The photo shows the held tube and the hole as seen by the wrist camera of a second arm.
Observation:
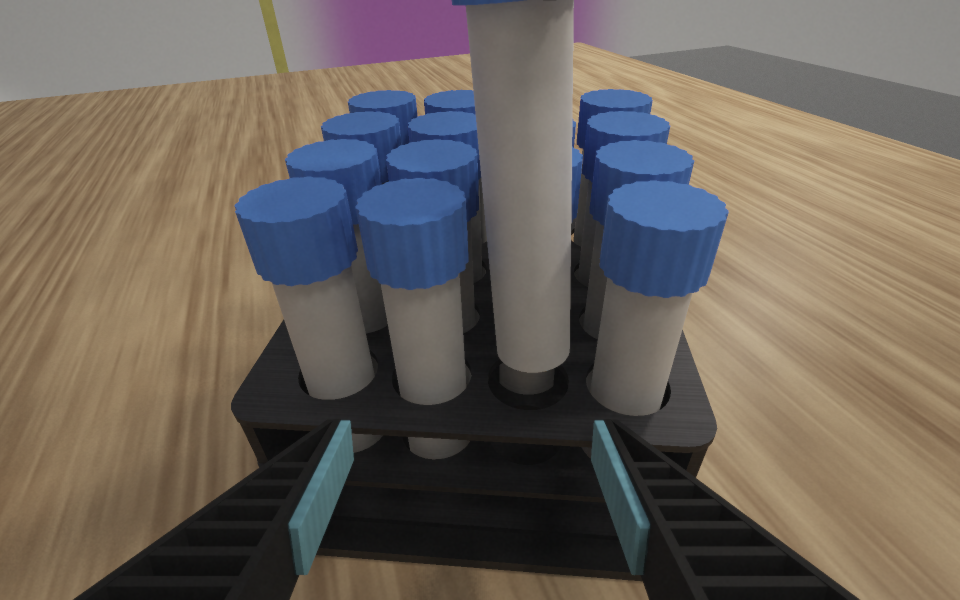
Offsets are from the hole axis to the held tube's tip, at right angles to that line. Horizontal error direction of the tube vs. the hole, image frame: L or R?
R
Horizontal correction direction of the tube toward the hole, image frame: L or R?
L
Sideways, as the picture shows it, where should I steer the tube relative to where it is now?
Further left
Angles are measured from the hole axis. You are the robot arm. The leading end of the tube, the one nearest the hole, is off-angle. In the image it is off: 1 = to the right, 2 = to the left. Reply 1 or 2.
1
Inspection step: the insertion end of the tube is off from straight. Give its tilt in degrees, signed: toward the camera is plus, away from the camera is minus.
3°
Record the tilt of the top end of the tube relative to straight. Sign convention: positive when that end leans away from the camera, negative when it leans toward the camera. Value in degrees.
3°
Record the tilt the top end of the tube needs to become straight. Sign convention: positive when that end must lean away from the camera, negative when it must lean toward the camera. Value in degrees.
-3°
